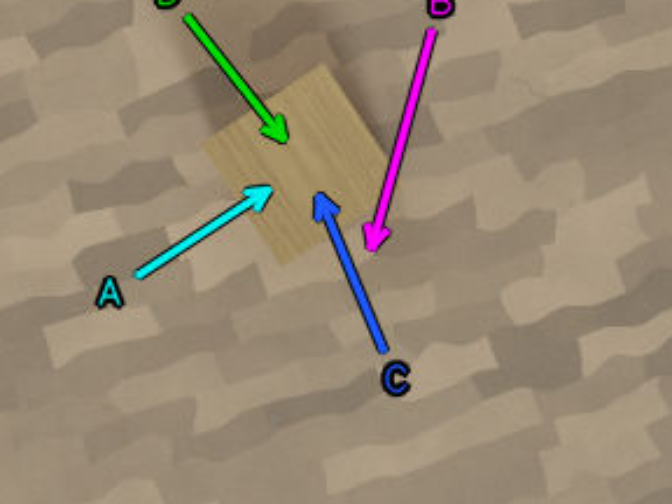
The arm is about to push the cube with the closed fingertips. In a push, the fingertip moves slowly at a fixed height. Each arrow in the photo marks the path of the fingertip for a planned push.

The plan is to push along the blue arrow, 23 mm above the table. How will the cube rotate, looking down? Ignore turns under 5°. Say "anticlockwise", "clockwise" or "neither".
neither
